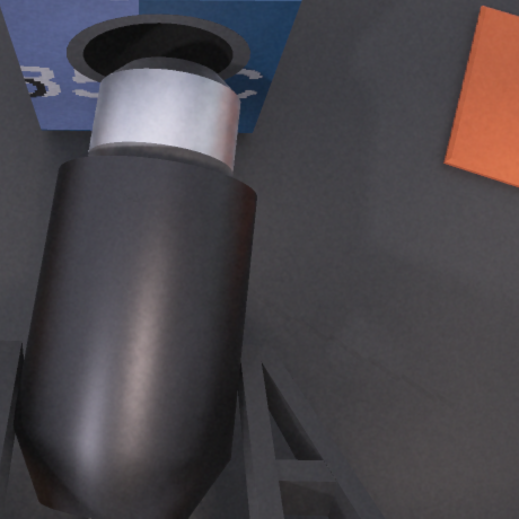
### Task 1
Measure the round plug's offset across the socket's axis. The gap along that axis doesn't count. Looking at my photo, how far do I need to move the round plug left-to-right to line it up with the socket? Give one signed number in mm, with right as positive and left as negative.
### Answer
-1.8 mm

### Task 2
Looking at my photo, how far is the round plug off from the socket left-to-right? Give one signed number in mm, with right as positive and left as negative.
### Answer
+1.8 mm

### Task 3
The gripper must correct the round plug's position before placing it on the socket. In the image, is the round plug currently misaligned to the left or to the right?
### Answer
To the right

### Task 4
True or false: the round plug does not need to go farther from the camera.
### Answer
True

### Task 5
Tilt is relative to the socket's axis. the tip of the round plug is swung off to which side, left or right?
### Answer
right

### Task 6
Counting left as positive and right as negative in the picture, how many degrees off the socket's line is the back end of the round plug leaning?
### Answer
7°

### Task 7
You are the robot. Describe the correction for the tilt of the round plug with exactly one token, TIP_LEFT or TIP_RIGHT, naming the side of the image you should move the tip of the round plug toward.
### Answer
TIP_LEFT

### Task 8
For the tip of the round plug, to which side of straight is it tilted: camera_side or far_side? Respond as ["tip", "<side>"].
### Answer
["tip", "camera_side"]

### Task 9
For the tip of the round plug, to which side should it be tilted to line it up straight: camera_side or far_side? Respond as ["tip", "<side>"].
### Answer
["tip", "far_side"]

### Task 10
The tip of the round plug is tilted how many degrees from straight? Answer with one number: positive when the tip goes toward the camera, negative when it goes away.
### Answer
+2°
